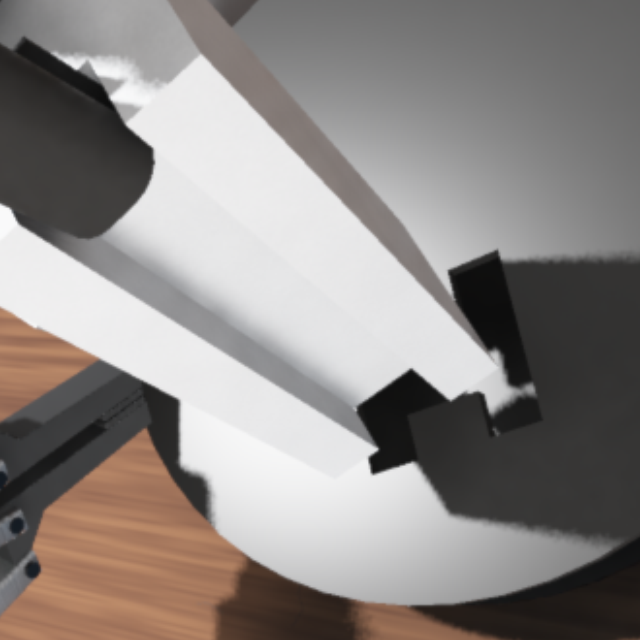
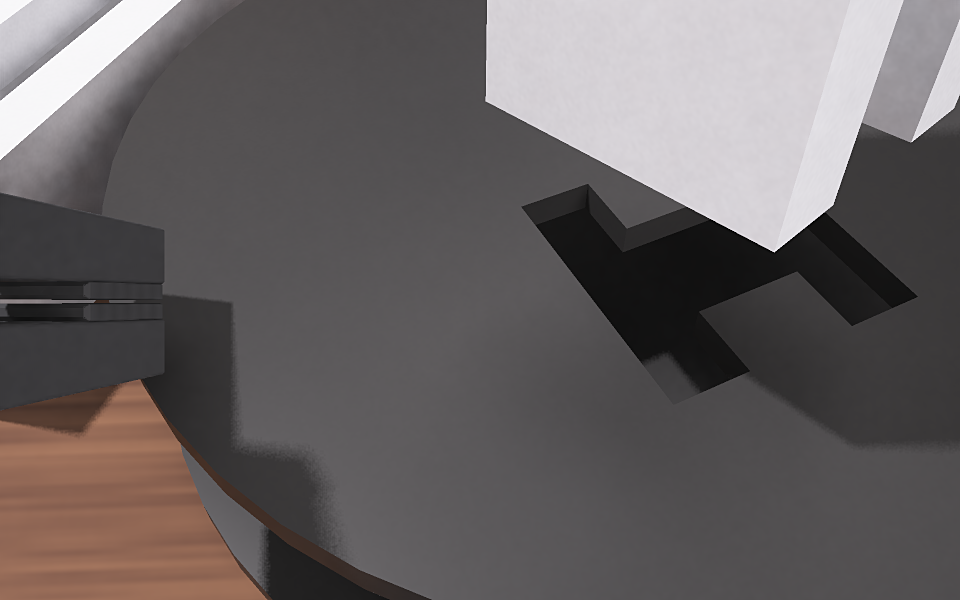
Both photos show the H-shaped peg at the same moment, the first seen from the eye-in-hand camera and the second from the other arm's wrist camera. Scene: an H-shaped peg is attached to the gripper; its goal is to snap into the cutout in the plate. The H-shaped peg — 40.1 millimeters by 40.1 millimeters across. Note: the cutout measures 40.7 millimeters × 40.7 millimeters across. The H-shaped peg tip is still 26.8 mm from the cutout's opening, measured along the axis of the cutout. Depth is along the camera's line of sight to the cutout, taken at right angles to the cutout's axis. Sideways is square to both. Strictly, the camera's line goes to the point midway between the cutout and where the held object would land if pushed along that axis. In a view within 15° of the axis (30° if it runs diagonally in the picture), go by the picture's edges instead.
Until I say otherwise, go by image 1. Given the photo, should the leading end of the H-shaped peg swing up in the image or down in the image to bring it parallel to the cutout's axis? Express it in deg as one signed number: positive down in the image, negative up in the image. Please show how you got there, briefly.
Leading end at (368, 352)
50 mm back along its center line: (271, 274)
If it were straight, that would be at (262, 305)
The difference has a component of 32.2 px up in the image
At about 5.76 px/mm, that's 32.2 / 5.76 = 5.6 mm
Its back end leans asin(5.6 / 50) = 6° that way, so its leading end points down in the image
Final answer: -6
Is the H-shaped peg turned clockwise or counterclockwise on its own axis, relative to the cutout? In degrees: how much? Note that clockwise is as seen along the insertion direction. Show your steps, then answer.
Across its leading end, its midline runs from (293, 407) to (449, 293)
Matched to the cutout, that would run from (284, 383) to (460, 319)
So it's rolled about 18° counterclockwise
Final answer: 18° counterclockwise
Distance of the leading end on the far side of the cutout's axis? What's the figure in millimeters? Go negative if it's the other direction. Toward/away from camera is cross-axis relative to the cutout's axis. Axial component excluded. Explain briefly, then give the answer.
Image 1: leading end at (368, 352), cutout at (432, 366)
Image 2: leading end at (719, 104), cutout at (709, 249)
Let g be the gap along the axis, d the offset away from image 1's camera, and s the offset downward in image 1
s ≈ 3.0 mm
In image 1 it looks 13.4 mm out along the axis: 0.38 g + 0.93 d - 0.01 s = 13.4
In image 2 it looks 17.2 mm out along the axis: 0.72 g - 0.04 d - 0.69 s = 17.2
Solving: g = 27.0 mm, d = 3.4 mm
Final answer: +3.4
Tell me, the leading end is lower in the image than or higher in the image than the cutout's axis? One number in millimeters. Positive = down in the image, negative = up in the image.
+3.0
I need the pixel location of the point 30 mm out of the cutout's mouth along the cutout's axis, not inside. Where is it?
(384, 343)
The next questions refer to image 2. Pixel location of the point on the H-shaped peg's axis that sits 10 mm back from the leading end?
(736, 26)
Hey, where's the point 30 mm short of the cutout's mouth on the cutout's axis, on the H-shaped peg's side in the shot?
(758, 73)
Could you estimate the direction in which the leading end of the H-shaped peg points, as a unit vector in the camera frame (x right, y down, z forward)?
[-0.01, 0.74, 0.67]
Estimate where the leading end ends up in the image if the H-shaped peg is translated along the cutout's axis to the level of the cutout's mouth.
(681, 258)
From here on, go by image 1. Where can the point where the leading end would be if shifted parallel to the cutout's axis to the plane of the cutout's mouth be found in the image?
(413, 372)
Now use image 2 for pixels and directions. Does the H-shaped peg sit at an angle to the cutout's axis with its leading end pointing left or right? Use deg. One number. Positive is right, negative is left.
+2
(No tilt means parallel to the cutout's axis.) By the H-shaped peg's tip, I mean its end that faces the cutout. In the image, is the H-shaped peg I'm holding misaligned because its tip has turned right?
Yes
